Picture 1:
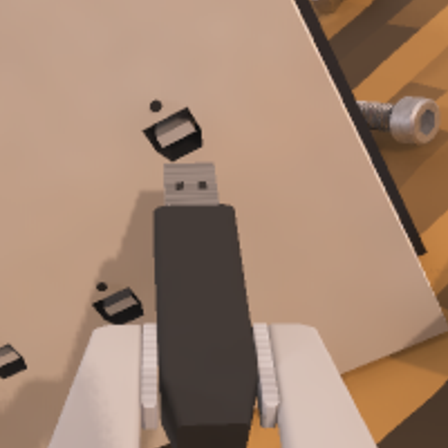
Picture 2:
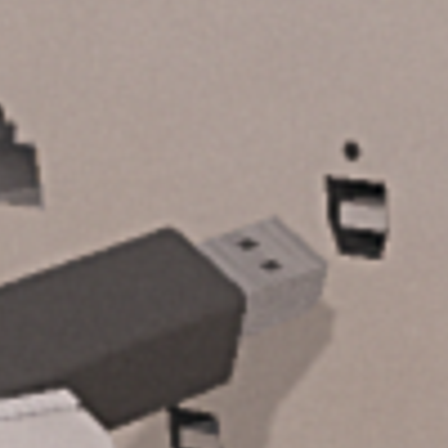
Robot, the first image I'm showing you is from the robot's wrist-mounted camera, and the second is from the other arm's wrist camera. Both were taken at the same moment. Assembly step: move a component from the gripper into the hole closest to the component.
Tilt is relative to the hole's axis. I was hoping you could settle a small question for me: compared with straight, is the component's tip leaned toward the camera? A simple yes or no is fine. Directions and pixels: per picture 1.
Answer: Yes
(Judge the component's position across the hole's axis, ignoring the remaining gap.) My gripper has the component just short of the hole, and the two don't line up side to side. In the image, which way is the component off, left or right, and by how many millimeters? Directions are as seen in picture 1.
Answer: Right, 1.3 mm
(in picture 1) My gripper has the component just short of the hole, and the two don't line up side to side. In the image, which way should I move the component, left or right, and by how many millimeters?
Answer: Left, 1.3 mm
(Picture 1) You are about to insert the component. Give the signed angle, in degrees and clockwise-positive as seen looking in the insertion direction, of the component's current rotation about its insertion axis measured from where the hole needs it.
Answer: +30°
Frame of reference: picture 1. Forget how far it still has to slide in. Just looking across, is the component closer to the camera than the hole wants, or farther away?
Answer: farther away
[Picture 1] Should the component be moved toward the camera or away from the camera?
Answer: toward the camera
